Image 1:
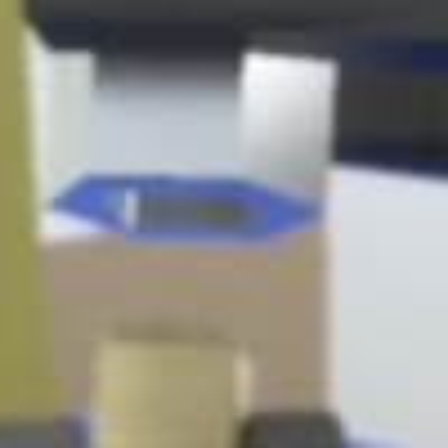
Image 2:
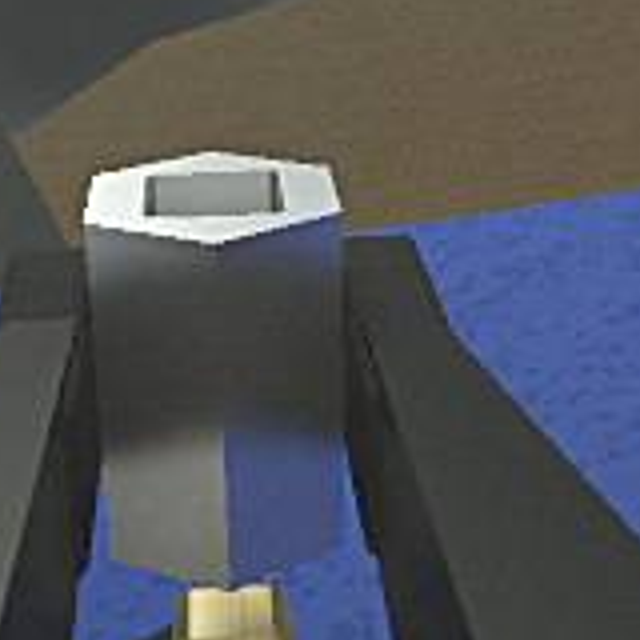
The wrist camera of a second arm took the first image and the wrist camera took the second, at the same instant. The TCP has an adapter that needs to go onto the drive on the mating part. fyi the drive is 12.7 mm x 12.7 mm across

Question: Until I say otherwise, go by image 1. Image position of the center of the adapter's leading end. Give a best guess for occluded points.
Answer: (183, 212)
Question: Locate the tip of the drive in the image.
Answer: (176, 333)
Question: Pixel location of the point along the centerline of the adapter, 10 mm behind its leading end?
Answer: (188, 107)
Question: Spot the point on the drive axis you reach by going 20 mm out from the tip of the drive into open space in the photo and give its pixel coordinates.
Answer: (187, 121)
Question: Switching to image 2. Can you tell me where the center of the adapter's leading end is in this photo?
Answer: (226, 519)
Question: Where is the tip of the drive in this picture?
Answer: (230, 611)
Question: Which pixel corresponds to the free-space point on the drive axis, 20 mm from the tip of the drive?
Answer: (223, 446)
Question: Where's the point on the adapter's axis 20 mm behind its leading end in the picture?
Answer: (219, 344)
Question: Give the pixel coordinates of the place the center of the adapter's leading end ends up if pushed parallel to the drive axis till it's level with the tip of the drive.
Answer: (230, 611)
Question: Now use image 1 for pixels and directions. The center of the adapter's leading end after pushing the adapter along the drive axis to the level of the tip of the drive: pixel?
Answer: (176, 333)
